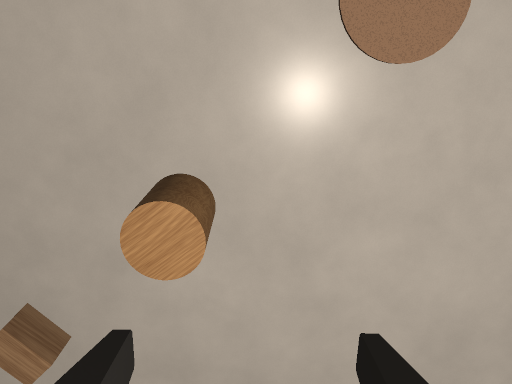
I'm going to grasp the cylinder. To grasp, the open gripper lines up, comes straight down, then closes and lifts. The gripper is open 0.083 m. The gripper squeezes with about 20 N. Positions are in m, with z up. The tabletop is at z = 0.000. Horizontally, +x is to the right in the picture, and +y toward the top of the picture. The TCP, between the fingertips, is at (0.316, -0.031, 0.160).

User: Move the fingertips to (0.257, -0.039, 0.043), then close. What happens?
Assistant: It's held firmly, and lifts cleanly.

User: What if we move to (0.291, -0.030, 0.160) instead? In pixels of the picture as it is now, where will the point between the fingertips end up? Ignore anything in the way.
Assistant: (177, 348)
